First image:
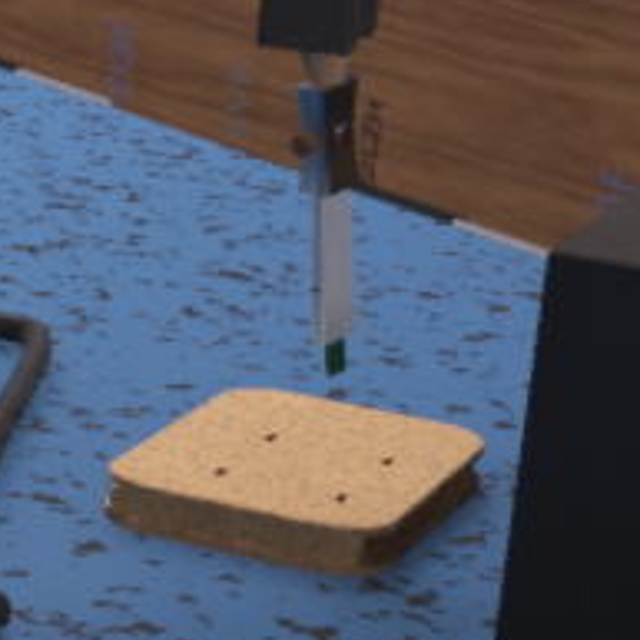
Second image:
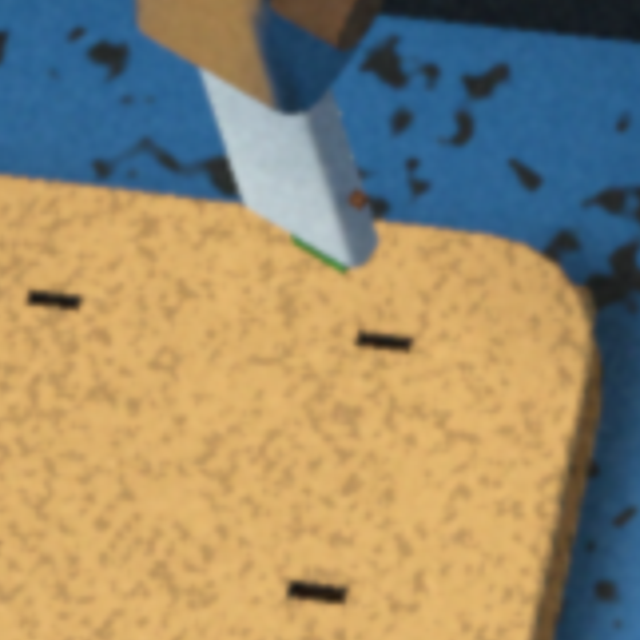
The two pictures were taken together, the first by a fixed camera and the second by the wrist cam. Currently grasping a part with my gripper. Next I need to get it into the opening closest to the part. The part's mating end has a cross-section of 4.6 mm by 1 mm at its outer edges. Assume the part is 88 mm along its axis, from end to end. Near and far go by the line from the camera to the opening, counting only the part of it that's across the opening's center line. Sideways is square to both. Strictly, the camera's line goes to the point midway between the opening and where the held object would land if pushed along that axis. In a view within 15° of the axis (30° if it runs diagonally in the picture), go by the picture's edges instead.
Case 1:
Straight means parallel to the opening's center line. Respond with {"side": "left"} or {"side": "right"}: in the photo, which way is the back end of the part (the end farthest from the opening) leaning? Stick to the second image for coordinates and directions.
{"side": "right"}
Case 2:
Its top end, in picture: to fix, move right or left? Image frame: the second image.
left
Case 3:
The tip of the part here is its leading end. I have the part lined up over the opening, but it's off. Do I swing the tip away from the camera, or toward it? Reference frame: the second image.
Toward the camera.
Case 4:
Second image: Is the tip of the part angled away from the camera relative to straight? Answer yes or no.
yes
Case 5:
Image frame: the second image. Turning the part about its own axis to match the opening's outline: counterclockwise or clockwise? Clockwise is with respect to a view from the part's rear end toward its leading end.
counterclockwise
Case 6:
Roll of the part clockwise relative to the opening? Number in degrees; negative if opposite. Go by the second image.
21
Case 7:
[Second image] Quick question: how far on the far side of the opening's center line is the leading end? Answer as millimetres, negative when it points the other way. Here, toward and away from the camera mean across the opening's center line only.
-4.0
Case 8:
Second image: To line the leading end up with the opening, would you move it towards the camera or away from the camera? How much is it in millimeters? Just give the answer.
4.0 mm away
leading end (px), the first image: (336, 373)
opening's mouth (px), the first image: (341, 498)
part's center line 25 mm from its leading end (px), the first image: (332, 249)
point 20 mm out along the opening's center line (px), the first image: (354, 396)
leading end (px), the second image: (323, 255)
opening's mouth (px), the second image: (383, 341)
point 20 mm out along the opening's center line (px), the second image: (323, 239)
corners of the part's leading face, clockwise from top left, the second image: (301, 234), (353, 265), (345, 275), (293, 245)
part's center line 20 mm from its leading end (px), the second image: (289, 150)
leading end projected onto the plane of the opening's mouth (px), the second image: (398, 378)
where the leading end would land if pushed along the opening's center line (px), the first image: (320, 496)
